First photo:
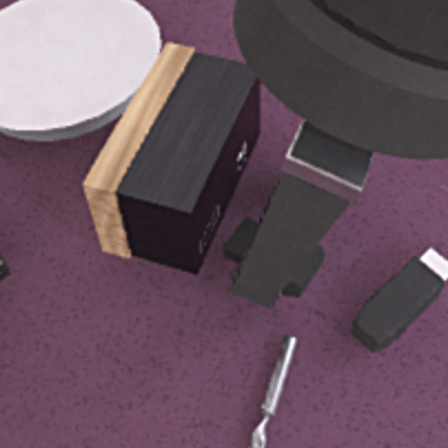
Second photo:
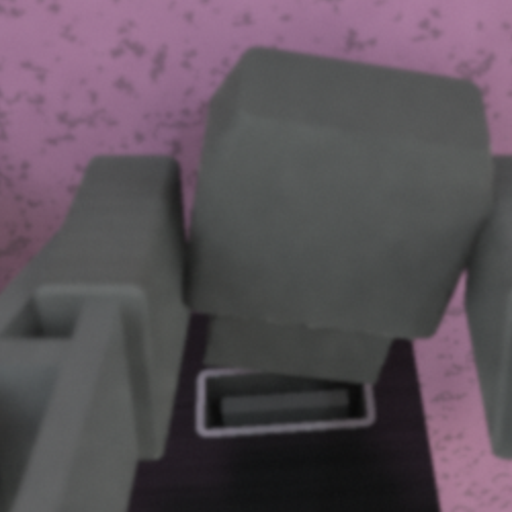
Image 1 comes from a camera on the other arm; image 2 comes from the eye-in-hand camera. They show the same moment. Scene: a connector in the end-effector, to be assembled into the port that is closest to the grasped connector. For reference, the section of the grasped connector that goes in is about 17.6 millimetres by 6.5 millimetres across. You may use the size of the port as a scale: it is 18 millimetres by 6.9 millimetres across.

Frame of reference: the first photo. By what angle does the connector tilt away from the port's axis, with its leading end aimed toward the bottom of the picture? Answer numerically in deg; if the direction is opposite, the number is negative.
-9

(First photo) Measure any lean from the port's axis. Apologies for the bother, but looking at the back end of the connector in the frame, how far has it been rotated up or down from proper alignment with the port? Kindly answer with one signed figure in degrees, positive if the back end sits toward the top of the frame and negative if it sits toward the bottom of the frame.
-9°

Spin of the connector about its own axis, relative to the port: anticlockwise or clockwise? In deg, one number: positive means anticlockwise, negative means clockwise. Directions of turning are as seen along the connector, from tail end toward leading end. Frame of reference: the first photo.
-4

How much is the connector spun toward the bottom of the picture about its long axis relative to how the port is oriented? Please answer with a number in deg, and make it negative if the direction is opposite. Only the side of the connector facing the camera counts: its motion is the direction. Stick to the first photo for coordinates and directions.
-4

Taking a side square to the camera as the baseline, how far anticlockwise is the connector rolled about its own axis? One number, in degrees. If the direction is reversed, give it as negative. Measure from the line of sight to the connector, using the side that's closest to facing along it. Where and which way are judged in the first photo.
-33

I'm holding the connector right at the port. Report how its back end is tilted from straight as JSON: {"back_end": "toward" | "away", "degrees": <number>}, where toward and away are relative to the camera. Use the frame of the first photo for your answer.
{"back_end": "toward", "degrees": 7}

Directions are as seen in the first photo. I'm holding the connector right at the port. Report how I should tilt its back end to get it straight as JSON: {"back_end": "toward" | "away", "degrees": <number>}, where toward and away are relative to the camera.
{"back_end": "away", "degrees": 7}

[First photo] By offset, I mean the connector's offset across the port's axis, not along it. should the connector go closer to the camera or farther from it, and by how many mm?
farther from the camera, 1.7 mm

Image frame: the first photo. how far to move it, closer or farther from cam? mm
farther, 1.7 mm
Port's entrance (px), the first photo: (209, 228)
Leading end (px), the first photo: (234, 235)
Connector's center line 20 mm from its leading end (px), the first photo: (278, 257)
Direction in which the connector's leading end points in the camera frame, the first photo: [-0.85, -0.46, 0.26]
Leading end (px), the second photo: (290, 349)
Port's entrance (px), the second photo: (285, 397)
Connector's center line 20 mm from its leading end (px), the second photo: (329, 219)
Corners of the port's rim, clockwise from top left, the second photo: (204, 376), (362, 365), (368, 419), (203, 430)
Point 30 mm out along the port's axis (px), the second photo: (274, 211)
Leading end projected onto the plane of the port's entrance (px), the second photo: (293, 408)
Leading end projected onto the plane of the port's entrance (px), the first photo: (208, 228)

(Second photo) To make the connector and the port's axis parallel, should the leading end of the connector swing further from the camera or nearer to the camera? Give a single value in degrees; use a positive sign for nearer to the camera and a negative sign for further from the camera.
1

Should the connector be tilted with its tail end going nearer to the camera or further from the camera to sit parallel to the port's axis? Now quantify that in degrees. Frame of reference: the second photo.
1° further
